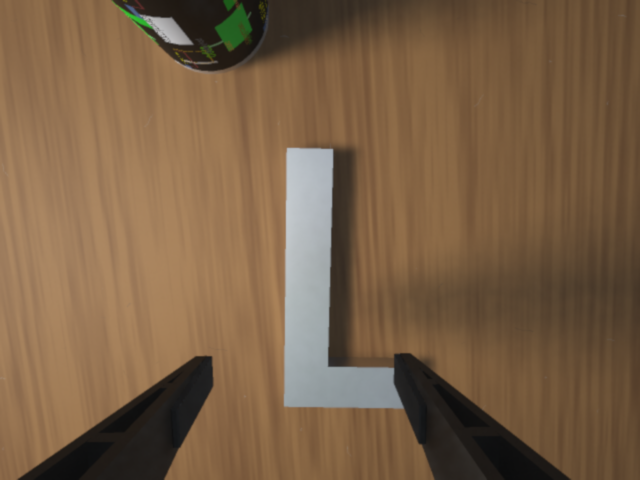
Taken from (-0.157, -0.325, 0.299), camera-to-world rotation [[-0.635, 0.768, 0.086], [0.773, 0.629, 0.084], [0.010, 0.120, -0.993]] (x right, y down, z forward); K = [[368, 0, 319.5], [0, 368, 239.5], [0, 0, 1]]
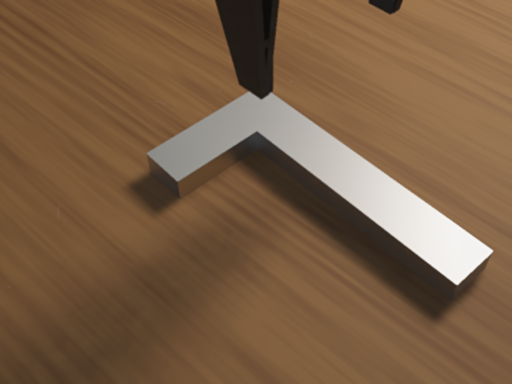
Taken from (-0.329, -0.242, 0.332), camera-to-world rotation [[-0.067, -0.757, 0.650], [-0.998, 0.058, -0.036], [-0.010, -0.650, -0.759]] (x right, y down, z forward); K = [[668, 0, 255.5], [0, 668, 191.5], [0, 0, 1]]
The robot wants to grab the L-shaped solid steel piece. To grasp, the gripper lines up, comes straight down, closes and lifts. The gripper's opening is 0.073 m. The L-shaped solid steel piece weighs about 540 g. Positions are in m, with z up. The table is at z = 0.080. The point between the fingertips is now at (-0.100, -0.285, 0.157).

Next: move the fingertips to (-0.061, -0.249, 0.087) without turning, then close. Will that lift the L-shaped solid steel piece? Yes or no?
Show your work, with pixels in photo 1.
Open fingertips: (253, 397) and (372, 395)
Their height above the table: 0.007 m
Way in: a finger hits the L-shaped solid steel piece at (374, 407).
Answer: No
